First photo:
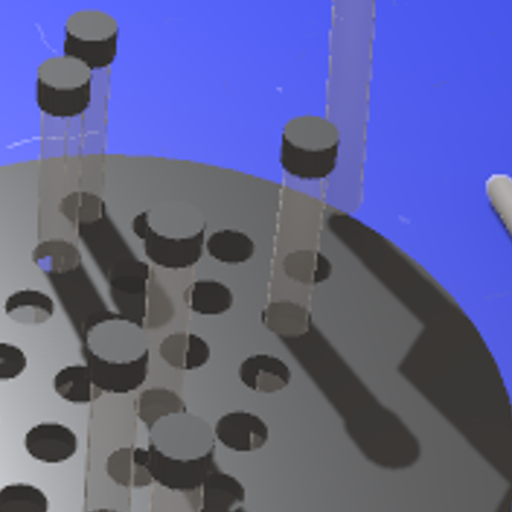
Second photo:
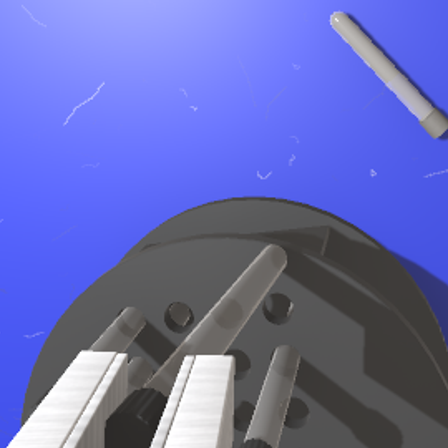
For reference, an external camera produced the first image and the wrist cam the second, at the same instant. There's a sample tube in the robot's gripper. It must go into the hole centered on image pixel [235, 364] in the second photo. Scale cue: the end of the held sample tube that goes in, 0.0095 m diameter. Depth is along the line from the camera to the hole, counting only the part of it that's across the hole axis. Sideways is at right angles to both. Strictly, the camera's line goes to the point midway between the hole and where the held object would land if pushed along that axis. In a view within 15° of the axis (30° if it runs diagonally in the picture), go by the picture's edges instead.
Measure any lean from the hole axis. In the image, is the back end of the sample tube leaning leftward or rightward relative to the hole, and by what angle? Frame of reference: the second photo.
Leftward, 6°
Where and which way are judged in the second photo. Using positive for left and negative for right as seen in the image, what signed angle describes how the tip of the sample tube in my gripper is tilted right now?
-6°
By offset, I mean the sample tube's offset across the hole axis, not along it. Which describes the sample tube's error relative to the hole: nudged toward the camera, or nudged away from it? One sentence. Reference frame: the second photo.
It's nudged toward the camera.
